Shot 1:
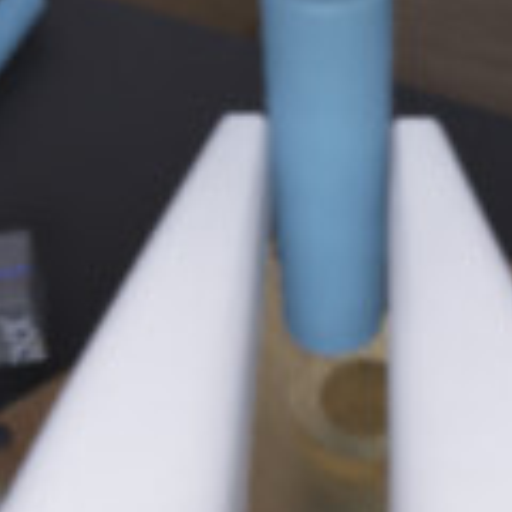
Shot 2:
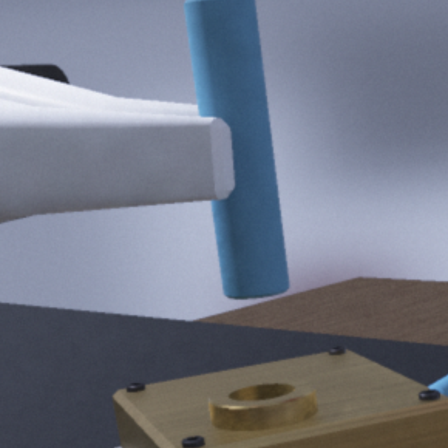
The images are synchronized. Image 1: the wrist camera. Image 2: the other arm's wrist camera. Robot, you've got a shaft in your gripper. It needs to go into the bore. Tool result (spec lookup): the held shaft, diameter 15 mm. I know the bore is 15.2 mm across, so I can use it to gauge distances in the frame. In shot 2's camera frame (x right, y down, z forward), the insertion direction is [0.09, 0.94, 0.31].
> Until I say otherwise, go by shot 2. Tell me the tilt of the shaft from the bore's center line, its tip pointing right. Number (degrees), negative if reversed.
0
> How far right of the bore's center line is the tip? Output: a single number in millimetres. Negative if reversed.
2.0
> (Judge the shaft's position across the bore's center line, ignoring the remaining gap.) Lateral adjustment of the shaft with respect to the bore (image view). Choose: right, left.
Left
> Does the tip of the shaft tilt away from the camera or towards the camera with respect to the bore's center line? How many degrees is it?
1° towards
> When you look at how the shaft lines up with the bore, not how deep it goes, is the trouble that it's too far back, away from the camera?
Yes
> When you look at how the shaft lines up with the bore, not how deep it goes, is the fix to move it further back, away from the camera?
No
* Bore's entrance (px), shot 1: (366, 396)
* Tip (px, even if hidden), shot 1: (333, 317)
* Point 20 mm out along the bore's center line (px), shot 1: (368, 321)
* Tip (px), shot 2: (257, 294)
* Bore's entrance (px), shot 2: (261, 392)
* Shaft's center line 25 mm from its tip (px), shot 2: (242, 180)
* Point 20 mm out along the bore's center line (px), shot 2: (249, 304)
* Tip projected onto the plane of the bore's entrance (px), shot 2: (269, 386)
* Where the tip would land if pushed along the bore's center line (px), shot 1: (334, 398)
